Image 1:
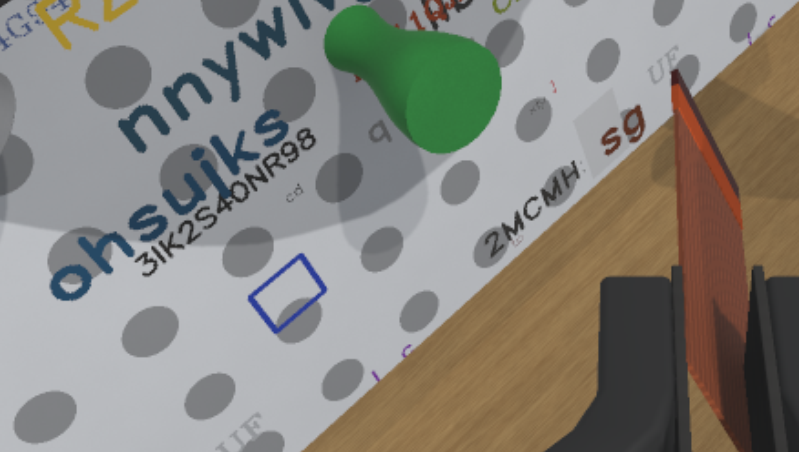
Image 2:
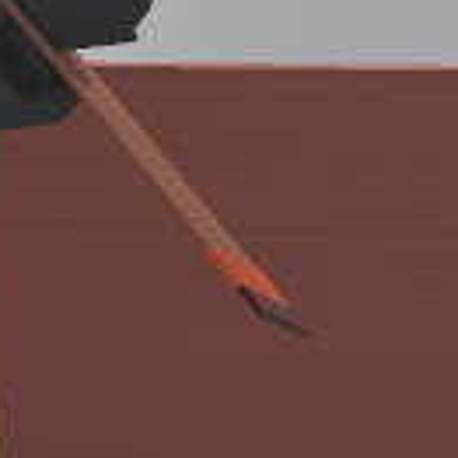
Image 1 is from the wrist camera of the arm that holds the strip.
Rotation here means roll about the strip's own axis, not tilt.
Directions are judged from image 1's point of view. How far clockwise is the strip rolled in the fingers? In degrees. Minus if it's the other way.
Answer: -26
